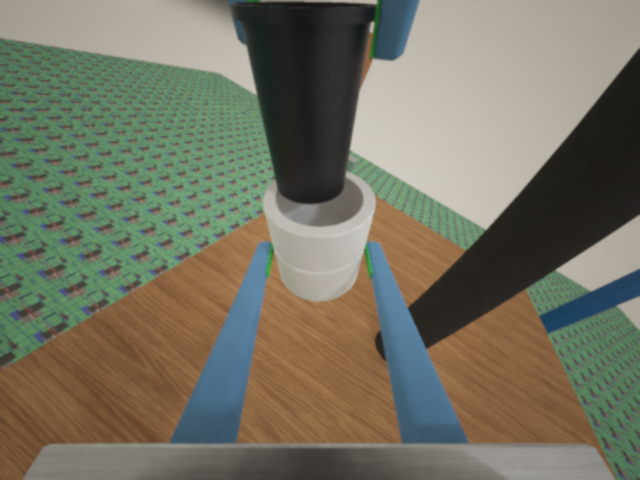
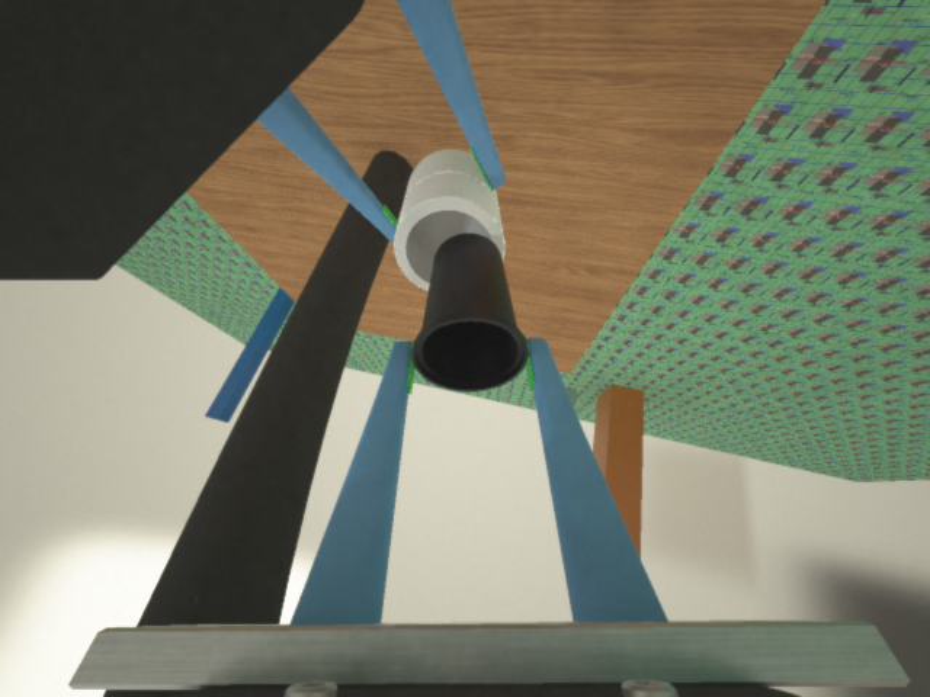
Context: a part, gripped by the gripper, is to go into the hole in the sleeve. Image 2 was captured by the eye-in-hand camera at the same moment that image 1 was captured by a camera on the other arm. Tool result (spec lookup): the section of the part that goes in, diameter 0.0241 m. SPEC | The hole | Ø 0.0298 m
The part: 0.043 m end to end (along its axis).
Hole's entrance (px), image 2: (449, 253)
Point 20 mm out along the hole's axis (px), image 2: (448, 290)
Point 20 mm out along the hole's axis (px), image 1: (319, 134)
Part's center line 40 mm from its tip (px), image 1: (306, 23)
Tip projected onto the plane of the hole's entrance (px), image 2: (468, 264)
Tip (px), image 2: (468, 265)
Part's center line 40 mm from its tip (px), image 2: (469, 352)
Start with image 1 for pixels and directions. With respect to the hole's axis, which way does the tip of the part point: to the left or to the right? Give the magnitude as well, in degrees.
0°
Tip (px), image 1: (310, 182)
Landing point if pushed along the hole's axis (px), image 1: (310, 183)
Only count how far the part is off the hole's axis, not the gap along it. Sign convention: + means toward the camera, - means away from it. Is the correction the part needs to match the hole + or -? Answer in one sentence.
The correction is +.
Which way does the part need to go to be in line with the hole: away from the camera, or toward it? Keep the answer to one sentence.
It needs to go toward the camera.
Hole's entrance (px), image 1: (319, 195)
